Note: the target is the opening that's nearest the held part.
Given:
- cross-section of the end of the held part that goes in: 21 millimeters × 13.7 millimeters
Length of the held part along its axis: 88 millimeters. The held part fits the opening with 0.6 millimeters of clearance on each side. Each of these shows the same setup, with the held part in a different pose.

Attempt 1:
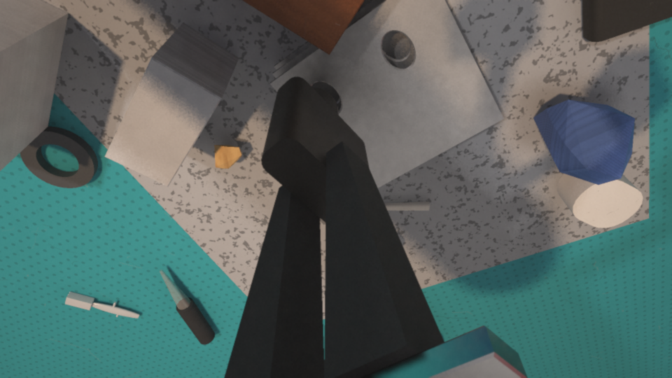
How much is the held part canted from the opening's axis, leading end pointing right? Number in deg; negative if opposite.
0
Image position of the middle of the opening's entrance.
(325, 99)

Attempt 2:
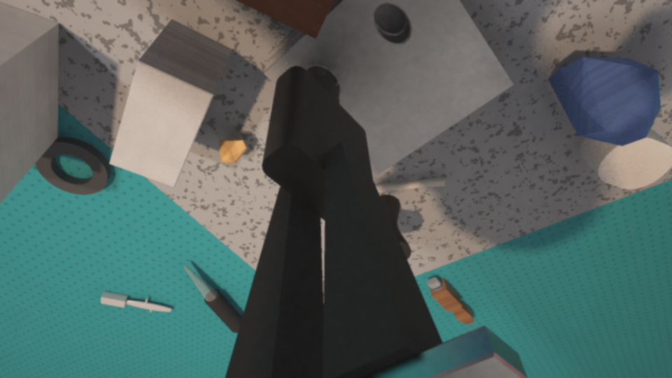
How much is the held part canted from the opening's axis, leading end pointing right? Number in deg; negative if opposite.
0
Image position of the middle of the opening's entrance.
(322, 83)

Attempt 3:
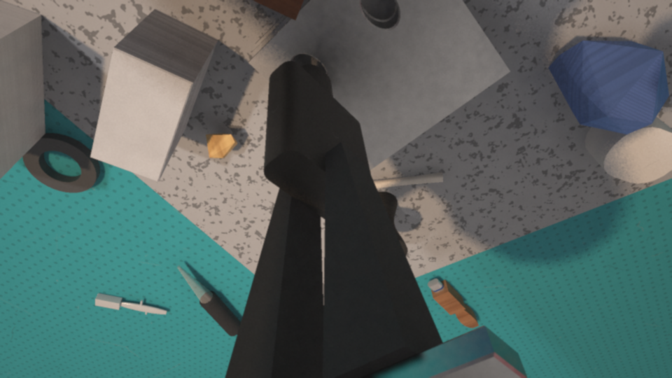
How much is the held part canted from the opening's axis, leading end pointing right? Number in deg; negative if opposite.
-4
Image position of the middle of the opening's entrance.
(309, 72)

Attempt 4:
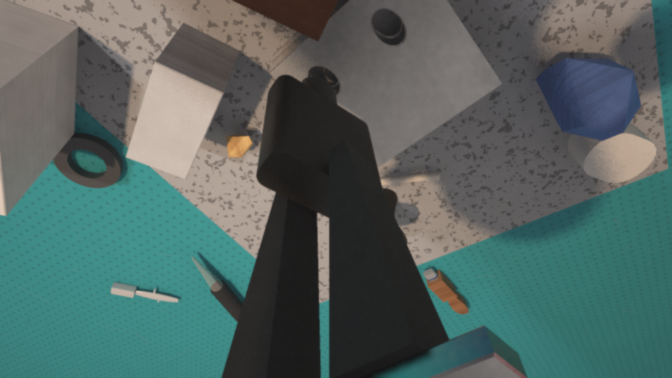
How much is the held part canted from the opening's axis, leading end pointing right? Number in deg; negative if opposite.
-2
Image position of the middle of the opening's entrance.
(324, 82)

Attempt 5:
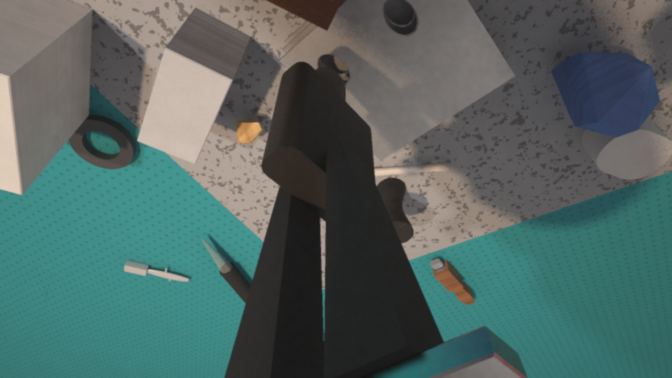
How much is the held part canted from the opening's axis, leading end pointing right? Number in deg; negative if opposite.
0
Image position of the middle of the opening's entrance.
(333, 70)

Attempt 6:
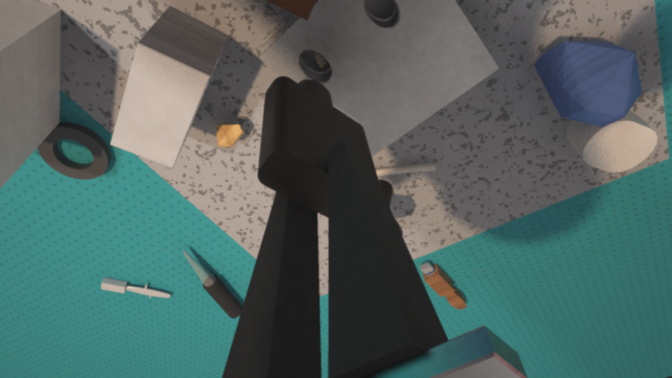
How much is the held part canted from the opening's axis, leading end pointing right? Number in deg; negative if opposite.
-3
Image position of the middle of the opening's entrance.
(315, 67)

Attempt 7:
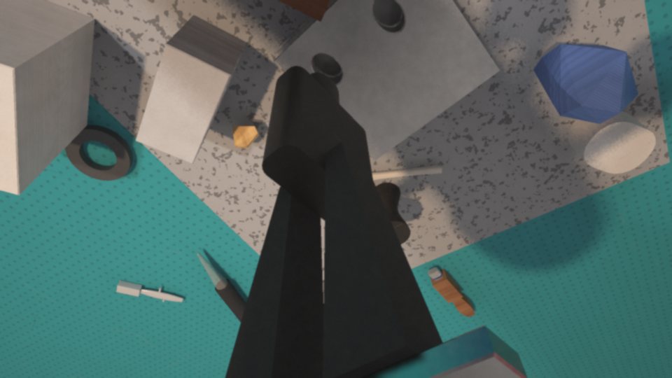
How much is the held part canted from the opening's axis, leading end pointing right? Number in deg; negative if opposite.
-1
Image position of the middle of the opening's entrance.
(327, 69)

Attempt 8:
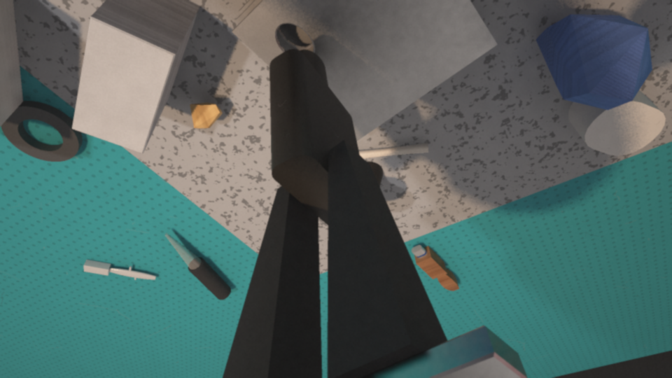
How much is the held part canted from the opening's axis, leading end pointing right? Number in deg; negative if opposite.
-5
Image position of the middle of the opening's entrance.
(295, 42)
